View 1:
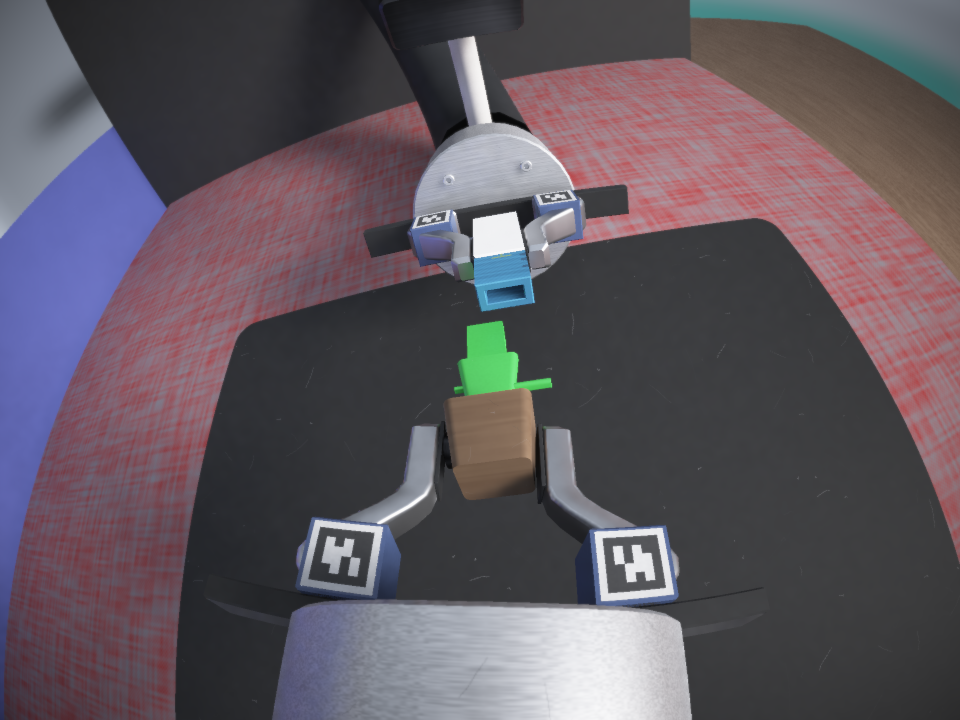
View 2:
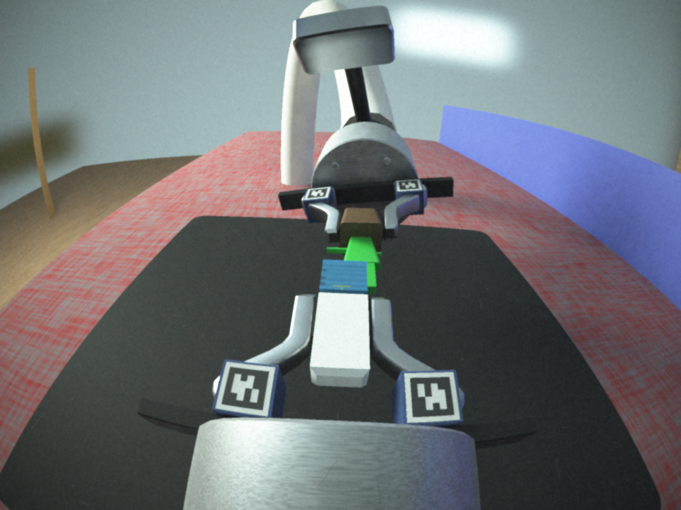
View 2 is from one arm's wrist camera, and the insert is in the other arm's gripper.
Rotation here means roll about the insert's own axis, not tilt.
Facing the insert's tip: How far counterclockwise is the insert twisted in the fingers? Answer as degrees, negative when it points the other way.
-10
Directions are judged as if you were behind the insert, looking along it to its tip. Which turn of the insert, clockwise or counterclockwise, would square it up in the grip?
clockwise
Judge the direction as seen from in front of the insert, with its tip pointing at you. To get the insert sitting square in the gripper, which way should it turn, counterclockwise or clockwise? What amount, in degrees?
counterclockwise, 10°
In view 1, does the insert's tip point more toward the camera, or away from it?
away
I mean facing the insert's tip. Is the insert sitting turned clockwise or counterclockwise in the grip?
clockwise
